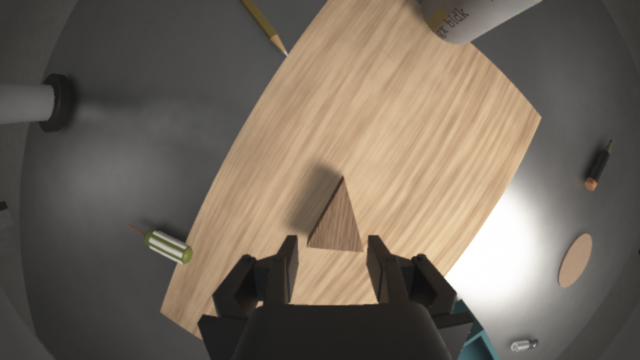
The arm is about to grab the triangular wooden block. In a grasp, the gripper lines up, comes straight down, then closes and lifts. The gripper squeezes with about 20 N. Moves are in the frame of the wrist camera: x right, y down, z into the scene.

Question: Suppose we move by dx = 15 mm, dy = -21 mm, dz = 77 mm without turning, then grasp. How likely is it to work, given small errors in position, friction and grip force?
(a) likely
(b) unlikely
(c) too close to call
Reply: c

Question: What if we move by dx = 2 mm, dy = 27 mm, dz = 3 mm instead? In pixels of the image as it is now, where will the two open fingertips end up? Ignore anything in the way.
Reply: [302, 289] and [367, 289]

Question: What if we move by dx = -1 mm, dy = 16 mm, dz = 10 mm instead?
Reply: [297, 269] and [361, 269]

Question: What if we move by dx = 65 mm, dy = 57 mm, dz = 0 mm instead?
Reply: [396, 325] and [450, 318]

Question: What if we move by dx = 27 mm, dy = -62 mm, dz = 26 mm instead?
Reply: [341, 150] and [398, 150]

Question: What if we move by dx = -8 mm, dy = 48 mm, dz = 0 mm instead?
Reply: [287, 318] and [351, 319]

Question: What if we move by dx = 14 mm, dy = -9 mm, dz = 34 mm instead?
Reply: [321, 225] and [377, 225]

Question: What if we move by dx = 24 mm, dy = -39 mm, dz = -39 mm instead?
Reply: [345, 185] and [435, 185]

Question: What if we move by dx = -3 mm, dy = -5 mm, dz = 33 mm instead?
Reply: [297, 231] and [354, 231]
